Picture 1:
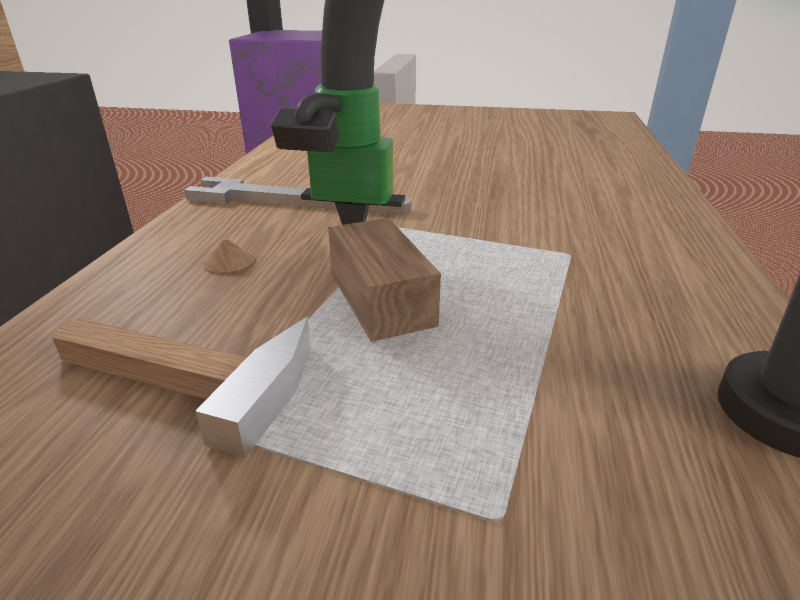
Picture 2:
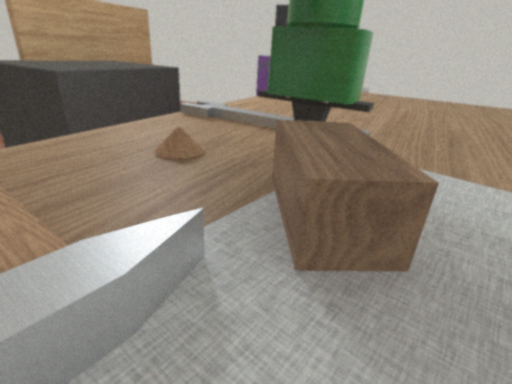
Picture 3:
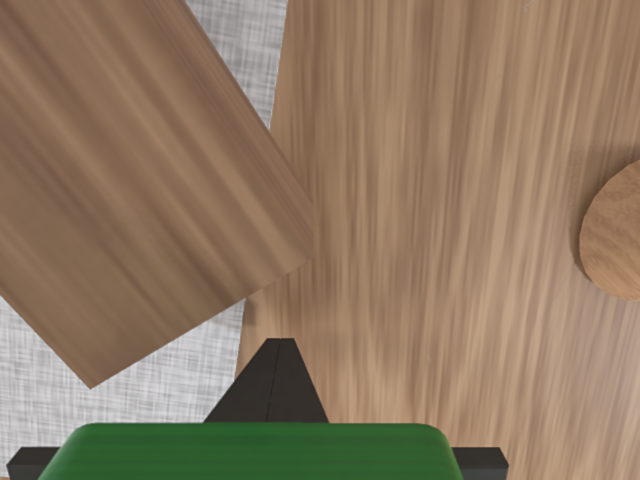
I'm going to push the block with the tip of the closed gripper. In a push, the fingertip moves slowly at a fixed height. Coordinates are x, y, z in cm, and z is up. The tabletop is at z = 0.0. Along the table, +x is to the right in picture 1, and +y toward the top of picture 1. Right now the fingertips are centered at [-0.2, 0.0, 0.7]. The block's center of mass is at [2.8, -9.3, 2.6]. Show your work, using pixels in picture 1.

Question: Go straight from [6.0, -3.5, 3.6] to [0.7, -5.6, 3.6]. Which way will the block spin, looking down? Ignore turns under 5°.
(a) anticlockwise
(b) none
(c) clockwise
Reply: Center of mass: [380, 274]
Path: [414, 236] to [359, 246]
Looking along the push, its line passes 4.3 cm right of the center of mass.
Pushing on the right turns it counterclockwise.
Answer: a
